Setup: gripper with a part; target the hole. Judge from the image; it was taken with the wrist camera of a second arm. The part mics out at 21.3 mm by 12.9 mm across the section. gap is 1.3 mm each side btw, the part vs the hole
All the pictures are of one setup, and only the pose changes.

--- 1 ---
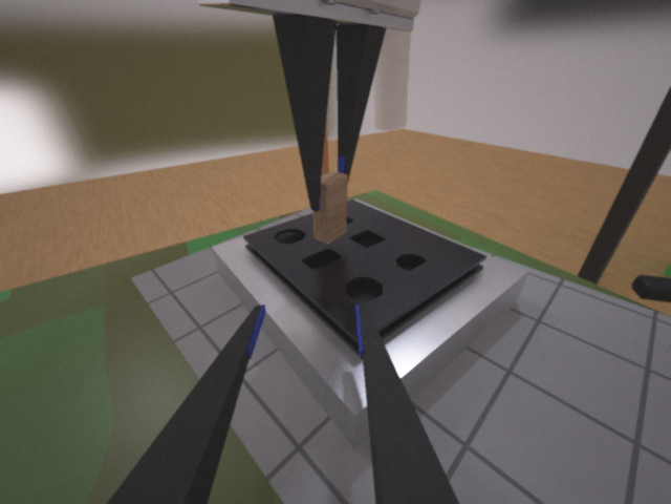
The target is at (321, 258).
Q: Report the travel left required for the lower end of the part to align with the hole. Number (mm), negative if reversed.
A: +6.4
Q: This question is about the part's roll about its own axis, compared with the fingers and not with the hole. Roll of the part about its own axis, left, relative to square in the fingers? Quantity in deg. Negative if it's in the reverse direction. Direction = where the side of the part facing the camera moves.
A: 0
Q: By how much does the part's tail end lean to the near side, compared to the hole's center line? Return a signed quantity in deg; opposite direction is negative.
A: +2
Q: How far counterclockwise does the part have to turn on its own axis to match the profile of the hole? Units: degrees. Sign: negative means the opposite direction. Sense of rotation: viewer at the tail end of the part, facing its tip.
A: -15
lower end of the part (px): (330, 235)
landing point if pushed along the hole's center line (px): (330, 248)

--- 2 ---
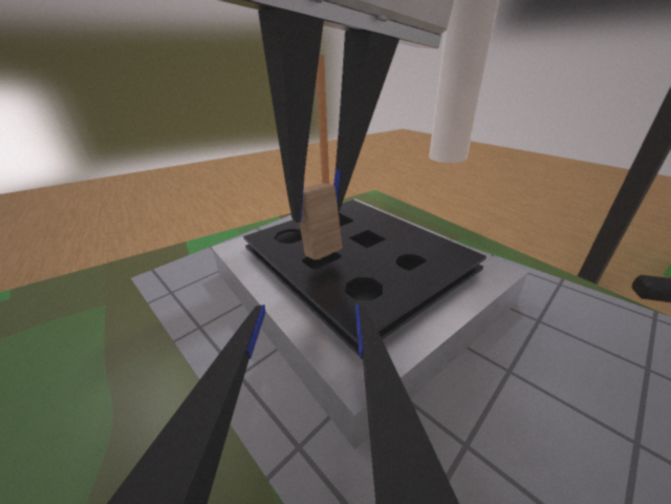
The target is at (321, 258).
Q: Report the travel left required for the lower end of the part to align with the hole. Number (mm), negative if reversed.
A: +1.6
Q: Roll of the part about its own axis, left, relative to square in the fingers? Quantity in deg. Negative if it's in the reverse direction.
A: 0
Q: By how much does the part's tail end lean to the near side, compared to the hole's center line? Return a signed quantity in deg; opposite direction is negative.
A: -8
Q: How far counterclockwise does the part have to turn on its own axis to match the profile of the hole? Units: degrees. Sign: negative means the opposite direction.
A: -1
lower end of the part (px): (323, 252)
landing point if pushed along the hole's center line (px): (324, 264)

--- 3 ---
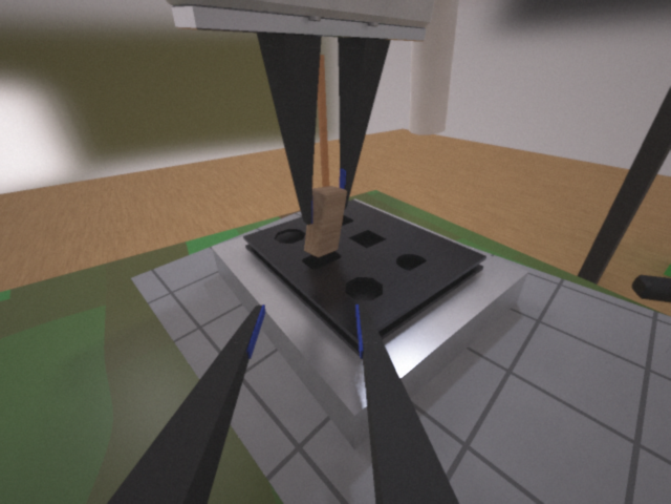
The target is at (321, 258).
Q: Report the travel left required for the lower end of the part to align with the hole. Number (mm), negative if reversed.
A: 0.0
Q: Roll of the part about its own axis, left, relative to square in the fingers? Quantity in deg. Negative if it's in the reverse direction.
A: -8
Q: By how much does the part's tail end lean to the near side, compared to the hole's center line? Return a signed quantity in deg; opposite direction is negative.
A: -7
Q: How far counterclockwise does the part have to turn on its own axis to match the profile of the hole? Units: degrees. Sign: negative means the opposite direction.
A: -14
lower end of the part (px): (321, 250)
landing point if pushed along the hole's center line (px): (321, 256)

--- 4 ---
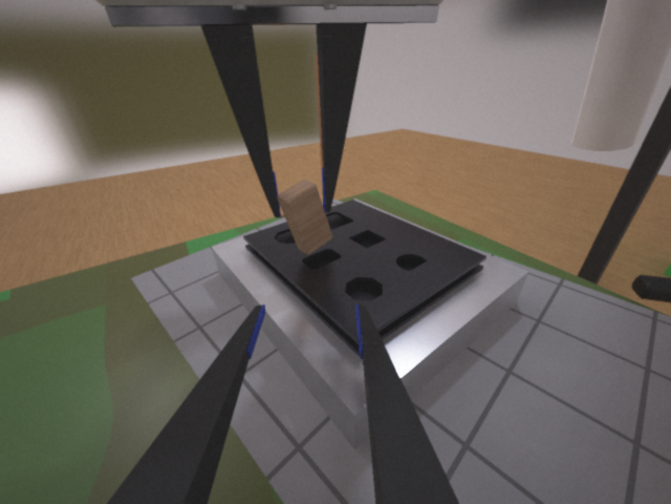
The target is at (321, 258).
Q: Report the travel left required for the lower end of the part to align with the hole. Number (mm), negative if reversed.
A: -3.3
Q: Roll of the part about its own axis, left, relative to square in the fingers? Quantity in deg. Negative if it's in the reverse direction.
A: -28
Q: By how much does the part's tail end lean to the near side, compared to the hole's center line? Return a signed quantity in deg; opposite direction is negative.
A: +9
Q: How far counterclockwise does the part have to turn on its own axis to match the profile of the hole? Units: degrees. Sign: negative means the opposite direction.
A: 0
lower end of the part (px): (315, 243)
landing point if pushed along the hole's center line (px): (316, 254)

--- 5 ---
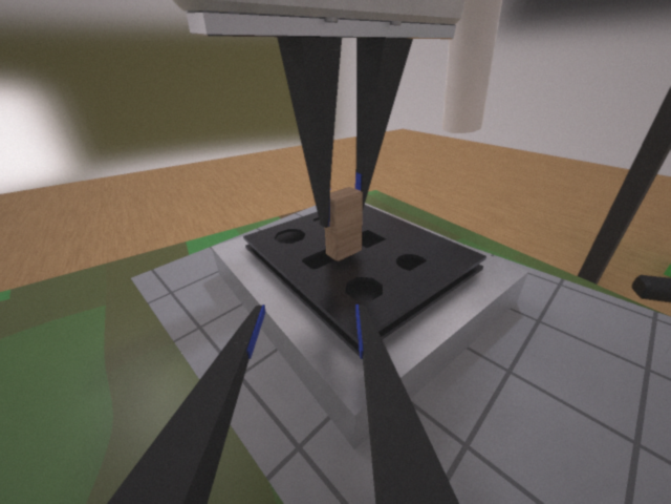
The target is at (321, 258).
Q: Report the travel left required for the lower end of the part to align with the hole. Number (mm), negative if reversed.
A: +14.5
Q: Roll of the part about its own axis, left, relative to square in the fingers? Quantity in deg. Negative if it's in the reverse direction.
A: 0
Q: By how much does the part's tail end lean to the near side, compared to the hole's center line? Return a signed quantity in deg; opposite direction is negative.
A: +1
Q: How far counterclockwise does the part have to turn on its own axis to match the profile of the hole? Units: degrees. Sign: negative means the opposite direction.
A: 0
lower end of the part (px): (344, 252)
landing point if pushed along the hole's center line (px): (344, 256)

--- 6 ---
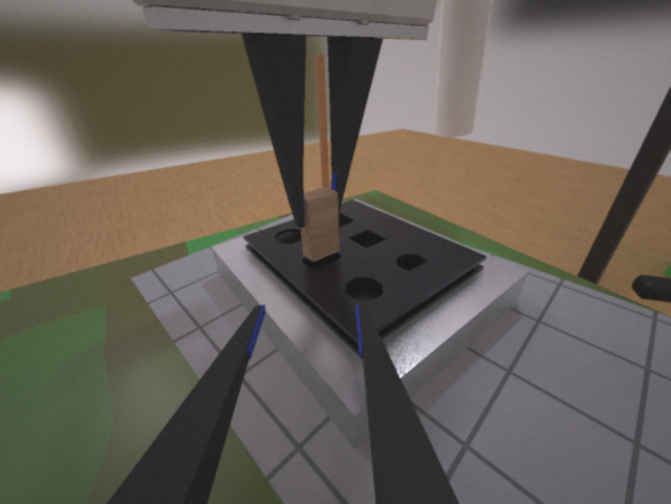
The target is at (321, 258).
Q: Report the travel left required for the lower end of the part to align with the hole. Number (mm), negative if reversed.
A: 0.0
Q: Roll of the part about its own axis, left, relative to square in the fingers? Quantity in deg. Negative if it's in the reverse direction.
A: 0
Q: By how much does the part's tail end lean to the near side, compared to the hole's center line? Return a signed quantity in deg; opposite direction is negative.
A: 0
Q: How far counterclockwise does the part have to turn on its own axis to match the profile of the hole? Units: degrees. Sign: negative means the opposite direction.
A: 0
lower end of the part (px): (321, 252)
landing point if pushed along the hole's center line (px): (321, 258)

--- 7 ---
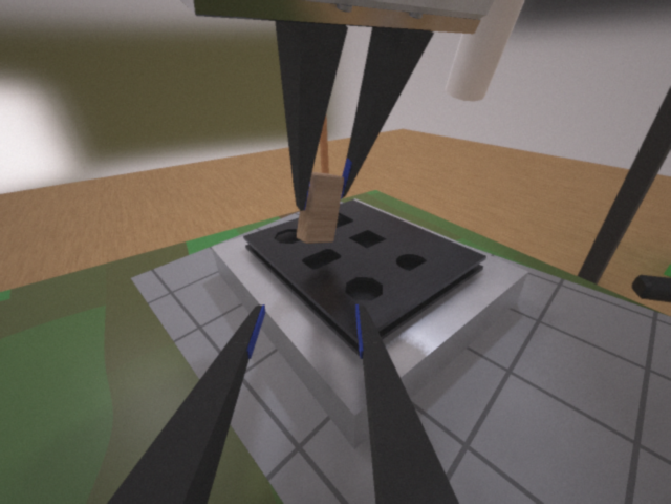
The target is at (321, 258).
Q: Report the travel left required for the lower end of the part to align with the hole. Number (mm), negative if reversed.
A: -3.3
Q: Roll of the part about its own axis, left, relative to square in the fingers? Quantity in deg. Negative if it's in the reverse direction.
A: -1
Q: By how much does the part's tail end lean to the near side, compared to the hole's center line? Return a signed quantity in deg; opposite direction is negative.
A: -13
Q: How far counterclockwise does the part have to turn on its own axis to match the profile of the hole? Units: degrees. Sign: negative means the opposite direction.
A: +1
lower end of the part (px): (315, 240)
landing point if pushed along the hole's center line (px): (316, 260)

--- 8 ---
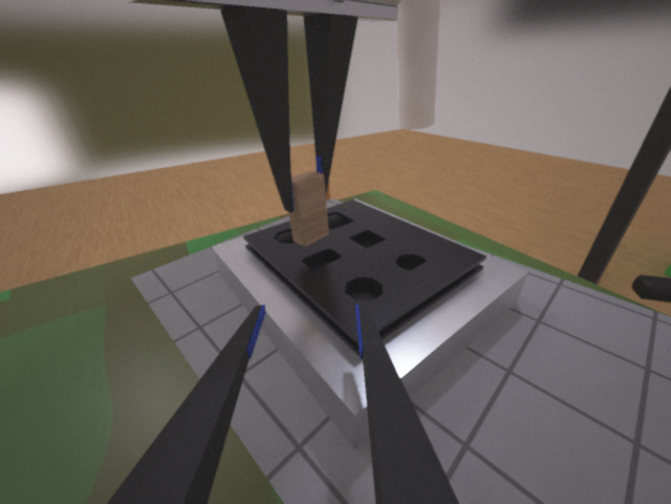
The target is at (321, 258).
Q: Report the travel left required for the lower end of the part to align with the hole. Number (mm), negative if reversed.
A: -5.6
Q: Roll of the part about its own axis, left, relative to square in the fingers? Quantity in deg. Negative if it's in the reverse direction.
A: +1
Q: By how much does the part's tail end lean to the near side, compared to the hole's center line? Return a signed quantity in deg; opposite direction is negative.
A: -1
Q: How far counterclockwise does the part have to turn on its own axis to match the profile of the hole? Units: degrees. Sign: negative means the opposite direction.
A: -7
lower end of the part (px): (311, 238)
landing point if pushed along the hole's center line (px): (312, 254)
